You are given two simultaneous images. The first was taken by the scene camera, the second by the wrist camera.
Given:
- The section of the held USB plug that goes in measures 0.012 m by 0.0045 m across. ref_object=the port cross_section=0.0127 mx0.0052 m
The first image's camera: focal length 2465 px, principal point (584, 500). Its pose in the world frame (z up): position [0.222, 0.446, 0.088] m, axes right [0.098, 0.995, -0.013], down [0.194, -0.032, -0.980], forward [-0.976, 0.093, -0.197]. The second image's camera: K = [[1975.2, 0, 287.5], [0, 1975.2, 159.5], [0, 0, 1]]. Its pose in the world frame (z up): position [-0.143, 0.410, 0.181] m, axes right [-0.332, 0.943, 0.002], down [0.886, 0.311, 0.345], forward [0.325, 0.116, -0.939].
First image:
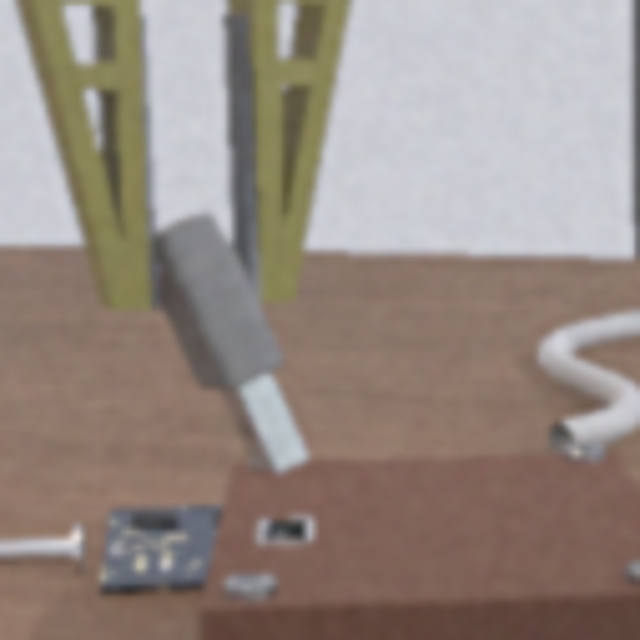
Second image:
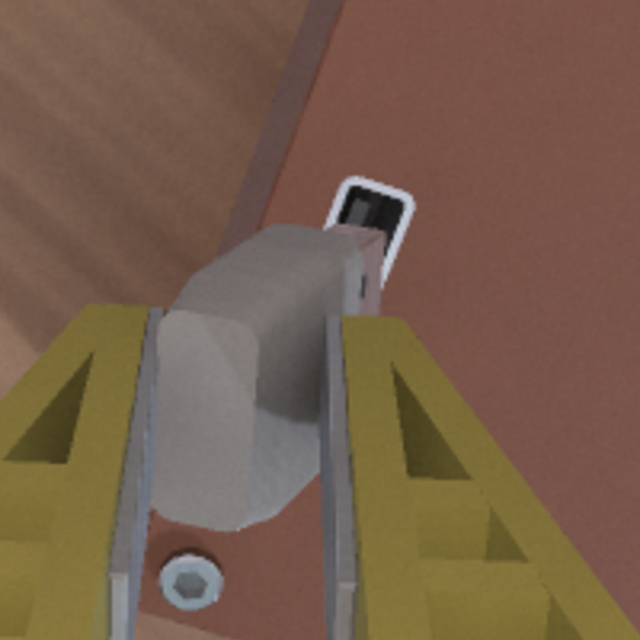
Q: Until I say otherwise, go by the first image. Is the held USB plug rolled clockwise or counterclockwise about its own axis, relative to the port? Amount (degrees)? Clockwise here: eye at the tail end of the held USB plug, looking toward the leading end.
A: 17 deg counterclockwise
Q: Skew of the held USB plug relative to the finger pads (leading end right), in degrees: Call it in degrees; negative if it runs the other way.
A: +21
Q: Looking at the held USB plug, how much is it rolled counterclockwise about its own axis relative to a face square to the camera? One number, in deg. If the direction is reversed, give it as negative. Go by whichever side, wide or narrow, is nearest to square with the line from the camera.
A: +11
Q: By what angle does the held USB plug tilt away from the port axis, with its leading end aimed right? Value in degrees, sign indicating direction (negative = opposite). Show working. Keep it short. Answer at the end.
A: Leading end at (281, 464)
30 mm back along its center line: (181, 244)
If it were straight, that would be at (272, 225)
The difference has a component of 91.7 px left
At about 8.27 px/mm, that's 91.7 / 8.27 = 11.1 mm
Its tail end leans asin(11.1 / 30) = 22° that way, so its leading end points right
Final answer: +22
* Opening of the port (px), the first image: (286, 530)
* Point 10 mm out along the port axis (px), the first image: (283, 452)
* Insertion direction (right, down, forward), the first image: [0.01, 0.98, 0.20]
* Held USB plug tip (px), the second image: (354, 296)
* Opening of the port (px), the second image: (353, 256)
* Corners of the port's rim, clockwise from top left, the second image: (350, 182), (407, 201), (356, 329), (300, 311)
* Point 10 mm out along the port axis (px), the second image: (357, 304)
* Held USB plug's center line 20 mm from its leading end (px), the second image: (268, 367)
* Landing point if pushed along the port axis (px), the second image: (351, 256)
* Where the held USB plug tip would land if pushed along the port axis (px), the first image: (284, 530)
